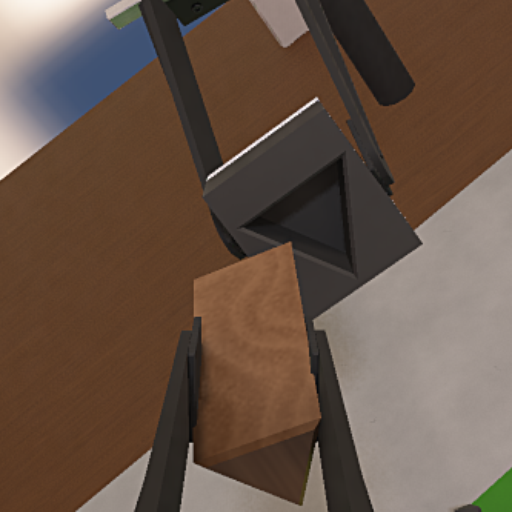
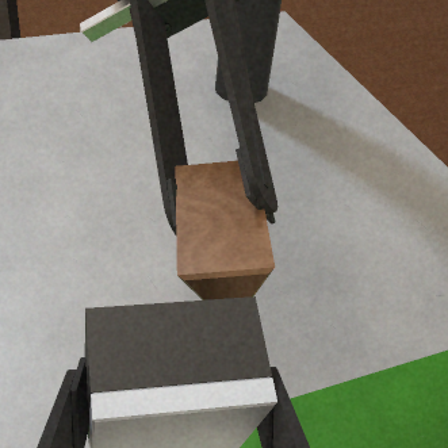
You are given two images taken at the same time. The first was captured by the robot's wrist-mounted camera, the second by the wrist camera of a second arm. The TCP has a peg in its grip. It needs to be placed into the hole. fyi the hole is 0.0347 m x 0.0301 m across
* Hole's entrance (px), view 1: (313,220)
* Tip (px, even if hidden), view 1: (254,278)
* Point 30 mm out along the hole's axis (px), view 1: (322,255)
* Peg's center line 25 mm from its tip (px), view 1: (260,347)
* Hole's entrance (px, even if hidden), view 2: (162,339)
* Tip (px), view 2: (227,294)
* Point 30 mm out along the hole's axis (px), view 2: (150,246)
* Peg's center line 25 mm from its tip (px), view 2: (222,238)
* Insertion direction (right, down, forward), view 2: [0.13, 0.85, -0.51]
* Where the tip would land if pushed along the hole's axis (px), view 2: (235,334)
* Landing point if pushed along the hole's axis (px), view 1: (254,263)
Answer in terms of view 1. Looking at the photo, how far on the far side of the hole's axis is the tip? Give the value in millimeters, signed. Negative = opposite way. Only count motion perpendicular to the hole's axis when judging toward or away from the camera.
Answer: 10.5
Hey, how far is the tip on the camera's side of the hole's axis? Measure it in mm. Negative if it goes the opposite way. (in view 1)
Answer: -10.5
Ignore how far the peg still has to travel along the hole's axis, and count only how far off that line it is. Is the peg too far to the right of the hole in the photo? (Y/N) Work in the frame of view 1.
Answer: N
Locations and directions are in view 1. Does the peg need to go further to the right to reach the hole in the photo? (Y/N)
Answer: Y
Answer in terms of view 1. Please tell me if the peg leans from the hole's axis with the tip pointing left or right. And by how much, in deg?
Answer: 1° left
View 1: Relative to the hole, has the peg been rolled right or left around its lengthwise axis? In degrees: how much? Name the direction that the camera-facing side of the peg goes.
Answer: 12° right
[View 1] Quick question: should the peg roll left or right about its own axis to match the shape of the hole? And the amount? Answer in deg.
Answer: 12° left
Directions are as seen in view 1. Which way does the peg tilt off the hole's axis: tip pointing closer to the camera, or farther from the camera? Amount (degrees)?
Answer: 21° closer
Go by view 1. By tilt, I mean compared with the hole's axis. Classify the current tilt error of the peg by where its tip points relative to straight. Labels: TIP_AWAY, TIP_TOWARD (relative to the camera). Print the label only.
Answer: TIP_TOWARD
